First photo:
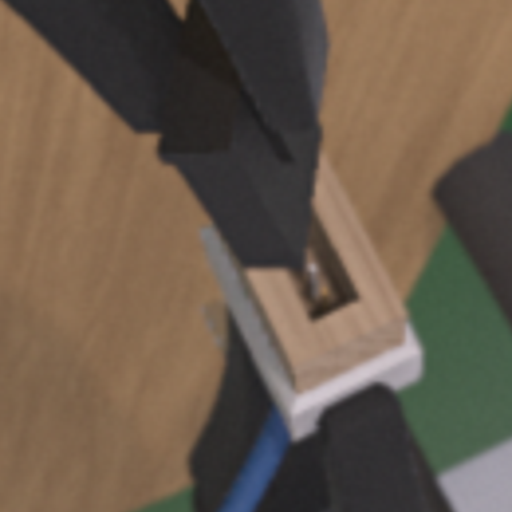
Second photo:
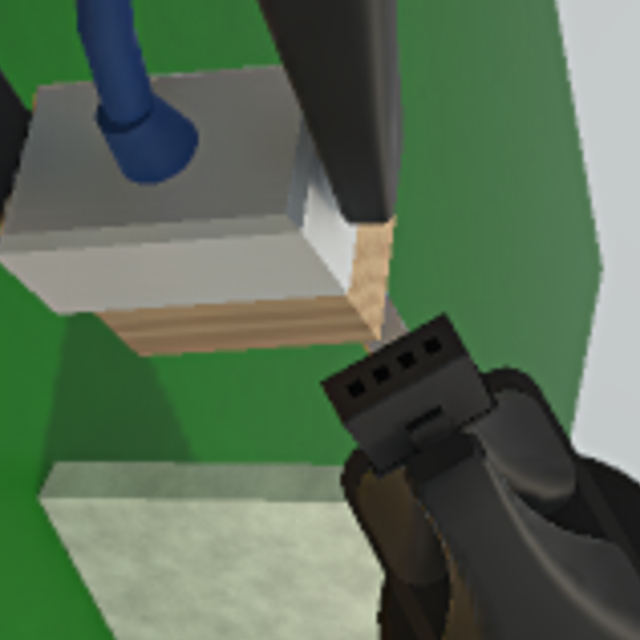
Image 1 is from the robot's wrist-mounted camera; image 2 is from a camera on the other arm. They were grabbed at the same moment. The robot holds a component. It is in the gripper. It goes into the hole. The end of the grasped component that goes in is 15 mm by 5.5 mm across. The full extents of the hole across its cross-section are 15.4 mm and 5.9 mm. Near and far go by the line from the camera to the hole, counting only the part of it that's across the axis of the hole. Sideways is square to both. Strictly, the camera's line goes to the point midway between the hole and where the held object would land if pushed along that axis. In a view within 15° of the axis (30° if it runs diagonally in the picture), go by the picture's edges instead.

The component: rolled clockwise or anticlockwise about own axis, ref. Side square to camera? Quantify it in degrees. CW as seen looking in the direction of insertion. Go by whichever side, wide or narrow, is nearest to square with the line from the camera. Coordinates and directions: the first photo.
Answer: 33 deg clockwise
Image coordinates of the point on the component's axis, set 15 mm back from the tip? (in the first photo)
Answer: (242, 124)
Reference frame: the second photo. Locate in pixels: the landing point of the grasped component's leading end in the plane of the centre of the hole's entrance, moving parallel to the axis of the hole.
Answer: (308, 254)
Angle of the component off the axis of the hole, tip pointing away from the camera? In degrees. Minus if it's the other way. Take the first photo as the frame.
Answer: -6
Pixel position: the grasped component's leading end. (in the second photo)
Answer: (394, 367)
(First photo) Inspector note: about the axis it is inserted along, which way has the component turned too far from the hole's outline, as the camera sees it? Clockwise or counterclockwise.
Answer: clockwise
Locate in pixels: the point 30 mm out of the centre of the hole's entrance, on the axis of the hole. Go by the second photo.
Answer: (373, 409)
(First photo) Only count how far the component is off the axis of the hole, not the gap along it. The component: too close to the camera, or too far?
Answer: Too close
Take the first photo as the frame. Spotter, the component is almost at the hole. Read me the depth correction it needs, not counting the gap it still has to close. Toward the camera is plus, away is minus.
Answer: -4 mm
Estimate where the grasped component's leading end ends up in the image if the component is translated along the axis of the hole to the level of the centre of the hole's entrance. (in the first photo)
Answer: (296, 289)
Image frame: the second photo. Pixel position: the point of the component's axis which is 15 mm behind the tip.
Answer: (415, 402)
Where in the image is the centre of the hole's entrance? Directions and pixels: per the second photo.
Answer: (269, 283)
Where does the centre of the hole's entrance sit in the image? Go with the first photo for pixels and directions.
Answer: (306, 252)
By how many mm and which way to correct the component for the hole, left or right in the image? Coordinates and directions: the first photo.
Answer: 1 mm right
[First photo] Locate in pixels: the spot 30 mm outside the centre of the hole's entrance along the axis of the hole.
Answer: (296, 140)
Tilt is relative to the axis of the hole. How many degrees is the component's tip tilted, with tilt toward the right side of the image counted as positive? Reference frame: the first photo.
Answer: 11°
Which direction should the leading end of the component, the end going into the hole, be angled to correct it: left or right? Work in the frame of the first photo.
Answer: left
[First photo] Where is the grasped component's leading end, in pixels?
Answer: (286, 199)
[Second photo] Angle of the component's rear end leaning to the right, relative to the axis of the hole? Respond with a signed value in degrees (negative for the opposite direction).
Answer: -1
